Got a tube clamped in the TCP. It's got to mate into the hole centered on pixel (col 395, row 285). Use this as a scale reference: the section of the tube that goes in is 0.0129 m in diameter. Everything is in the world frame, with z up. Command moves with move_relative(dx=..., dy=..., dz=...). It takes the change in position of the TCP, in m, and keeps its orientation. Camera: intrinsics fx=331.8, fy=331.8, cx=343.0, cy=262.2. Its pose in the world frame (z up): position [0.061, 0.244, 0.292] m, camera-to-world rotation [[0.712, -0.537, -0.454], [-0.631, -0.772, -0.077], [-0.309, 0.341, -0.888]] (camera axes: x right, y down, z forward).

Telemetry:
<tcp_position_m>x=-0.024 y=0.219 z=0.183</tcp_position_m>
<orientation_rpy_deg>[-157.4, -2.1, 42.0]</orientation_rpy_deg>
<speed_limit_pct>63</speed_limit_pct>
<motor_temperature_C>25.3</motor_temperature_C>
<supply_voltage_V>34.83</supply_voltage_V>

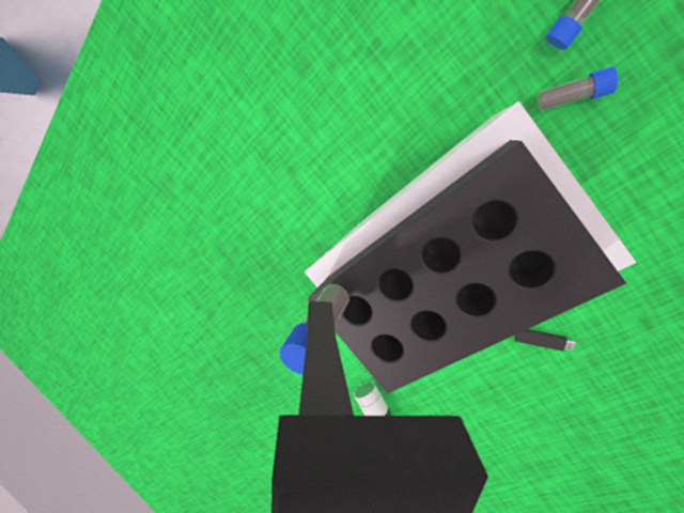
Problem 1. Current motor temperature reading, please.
25.3 C
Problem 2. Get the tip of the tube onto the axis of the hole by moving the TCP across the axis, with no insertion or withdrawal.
move_relative(dx=0.024, dy=-0.013, dz=0.000)
